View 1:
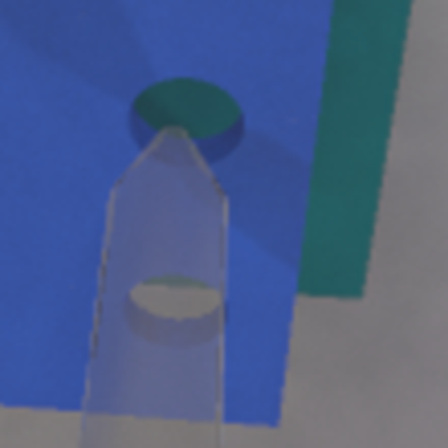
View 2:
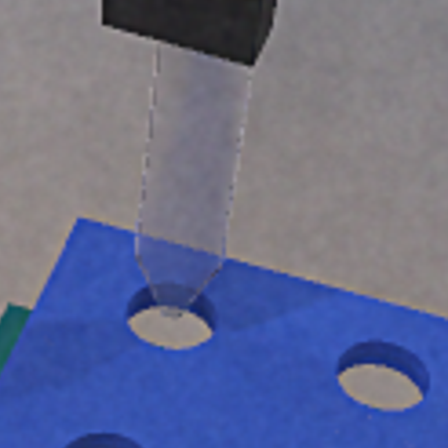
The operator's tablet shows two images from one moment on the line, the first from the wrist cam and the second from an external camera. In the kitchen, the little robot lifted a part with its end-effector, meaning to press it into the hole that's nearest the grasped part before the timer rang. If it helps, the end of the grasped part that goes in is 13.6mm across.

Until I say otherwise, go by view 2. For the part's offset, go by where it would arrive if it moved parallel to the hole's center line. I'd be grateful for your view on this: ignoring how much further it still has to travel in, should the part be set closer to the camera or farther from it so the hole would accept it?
farther

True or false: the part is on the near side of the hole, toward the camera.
True

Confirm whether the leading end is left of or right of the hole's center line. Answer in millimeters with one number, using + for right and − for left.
-0.1

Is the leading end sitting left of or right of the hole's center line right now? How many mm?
left, 0.1 mm

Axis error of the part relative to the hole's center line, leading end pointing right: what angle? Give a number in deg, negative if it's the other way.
+0.5

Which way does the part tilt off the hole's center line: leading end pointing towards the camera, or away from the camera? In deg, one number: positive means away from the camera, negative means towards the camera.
-0.7
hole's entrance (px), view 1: (186, 123)
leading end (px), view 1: (173, 136)
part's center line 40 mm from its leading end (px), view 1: (153, 398)
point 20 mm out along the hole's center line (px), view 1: (176, 239)
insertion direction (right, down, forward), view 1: [0.07, -0.58, 0.81]
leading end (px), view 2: (171, 310)
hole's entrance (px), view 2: (171, 315)
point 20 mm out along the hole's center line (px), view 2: (185, 221)
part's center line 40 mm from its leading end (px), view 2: (198, 109)
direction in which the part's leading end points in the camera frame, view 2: [-0.06, 0.73, 0.68]
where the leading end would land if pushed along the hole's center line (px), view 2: (170, 321)
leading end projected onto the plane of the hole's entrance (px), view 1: (174, 123)
